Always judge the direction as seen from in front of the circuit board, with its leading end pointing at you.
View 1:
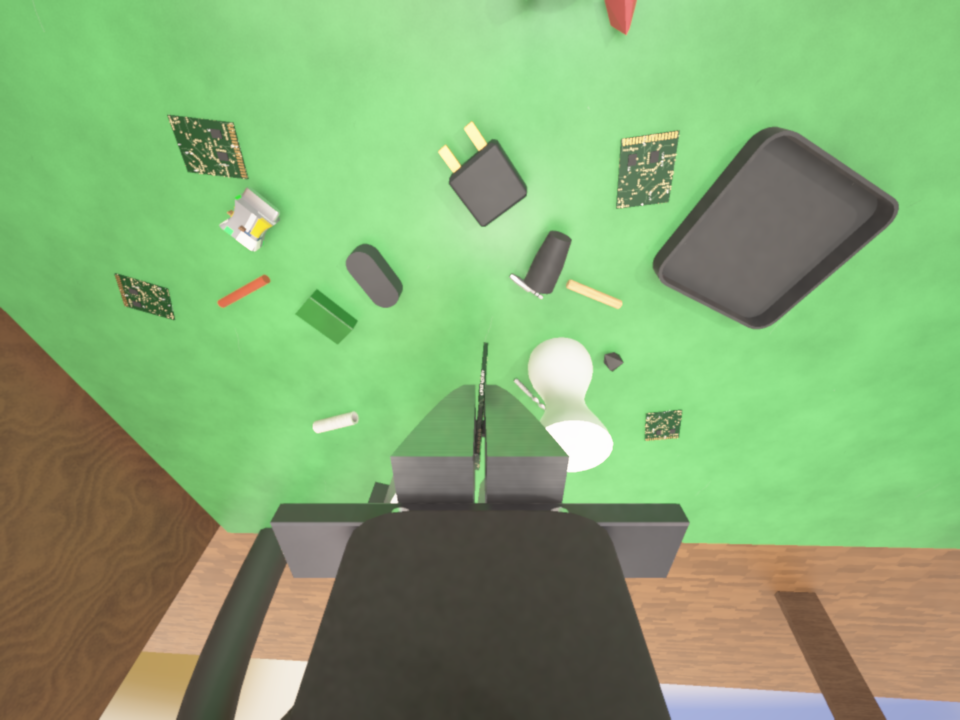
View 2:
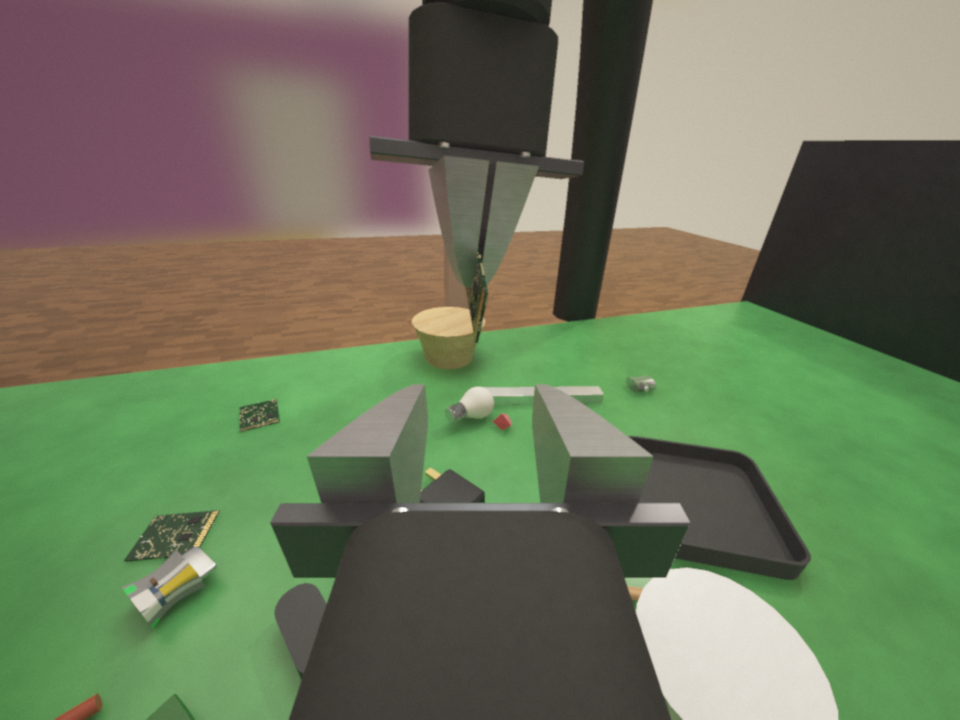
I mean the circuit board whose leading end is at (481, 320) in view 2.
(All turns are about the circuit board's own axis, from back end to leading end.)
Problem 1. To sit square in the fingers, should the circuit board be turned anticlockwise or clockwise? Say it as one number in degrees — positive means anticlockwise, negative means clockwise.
-5
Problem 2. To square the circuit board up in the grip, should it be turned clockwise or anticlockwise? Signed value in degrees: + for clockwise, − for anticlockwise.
5
